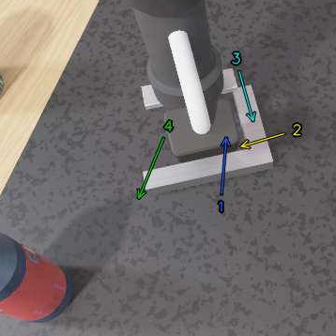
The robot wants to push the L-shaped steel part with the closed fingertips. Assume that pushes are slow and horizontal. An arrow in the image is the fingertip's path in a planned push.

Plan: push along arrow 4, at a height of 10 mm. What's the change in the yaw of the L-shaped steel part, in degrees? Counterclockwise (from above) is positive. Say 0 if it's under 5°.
8
